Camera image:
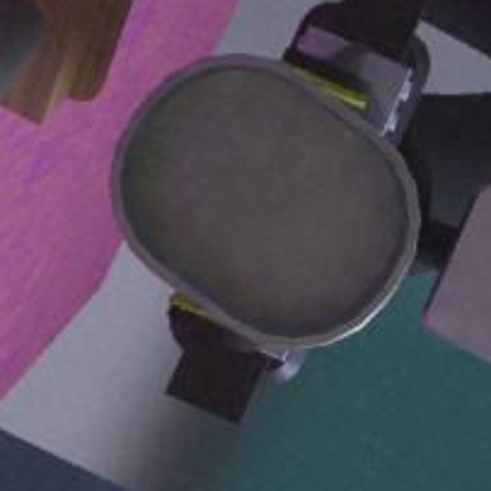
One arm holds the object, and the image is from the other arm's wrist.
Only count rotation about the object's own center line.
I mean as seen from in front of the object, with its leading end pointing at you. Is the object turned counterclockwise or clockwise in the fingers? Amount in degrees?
clockwise, 13 degrees
